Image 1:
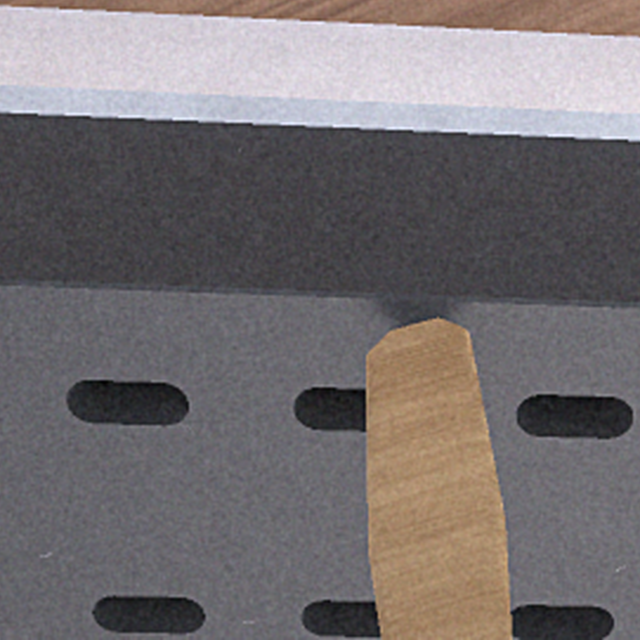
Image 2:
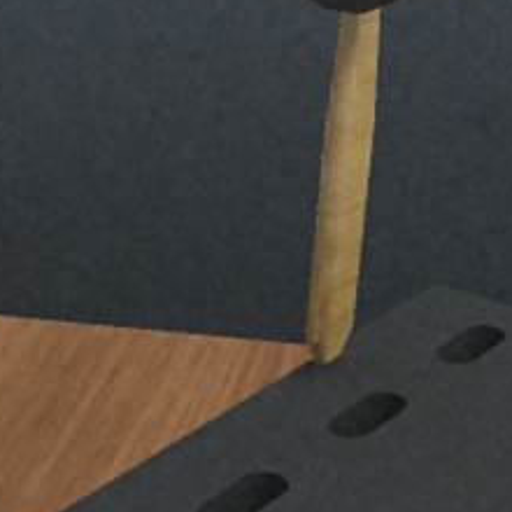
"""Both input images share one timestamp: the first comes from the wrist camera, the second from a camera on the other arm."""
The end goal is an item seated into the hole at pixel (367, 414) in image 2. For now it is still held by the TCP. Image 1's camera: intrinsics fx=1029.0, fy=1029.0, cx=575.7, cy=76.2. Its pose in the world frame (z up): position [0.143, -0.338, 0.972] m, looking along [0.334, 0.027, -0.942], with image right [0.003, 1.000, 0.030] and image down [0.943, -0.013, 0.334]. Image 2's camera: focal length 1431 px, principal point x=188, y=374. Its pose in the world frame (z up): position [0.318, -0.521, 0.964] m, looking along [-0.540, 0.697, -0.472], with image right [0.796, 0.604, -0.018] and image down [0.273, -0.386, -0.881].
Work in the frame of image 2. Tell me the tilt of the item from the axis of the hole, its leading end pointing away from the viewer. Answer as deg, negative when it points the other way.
-9

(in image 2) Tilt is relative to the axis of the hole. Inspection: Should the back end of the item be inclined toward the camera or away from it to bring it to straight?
The back end should be inclined 9° toward the camera.

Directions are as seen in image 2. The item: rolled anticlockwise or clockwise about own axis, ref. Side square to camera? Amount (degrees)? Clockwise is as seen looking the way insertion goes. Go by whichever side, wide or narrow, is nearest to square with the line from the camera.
20 degrees clockwise

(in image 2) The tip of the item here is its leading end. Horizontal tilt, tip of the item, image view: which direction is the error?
Left

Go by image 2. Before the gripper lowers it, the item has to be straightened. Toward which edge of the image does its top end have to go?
Left

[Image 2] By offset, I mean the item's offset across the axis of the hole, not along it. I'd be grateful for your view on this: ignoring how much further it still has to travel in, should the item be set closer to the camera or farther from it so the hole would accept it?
closer

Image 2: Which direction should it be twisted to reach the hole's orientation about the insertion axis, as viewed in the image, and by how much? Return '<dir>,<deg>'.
clockwise,14

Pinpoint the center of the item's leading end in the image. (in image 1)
x=416, y=332

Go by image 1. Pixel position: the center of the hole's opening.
x=353, y=410

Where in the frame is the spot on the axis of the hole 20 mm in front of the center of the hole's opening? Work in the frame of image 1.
x=322, y=525

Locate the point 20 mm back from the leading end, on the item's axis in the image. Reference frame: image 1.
x=426, y=433

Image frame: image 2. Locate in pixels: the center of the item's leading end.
x=326, y=356

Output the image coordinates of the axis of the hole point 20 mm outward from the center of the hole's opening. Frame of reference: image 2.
x=373, y=288

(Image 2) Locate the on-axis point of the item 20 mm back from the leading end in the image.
x=339, y=228

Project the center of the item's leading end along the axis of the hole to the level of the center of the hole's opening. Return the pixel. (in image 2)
x=326, y=366

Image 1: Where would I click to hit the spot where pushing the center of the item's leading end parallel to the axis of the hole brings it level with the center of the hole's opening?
x=418, y=324
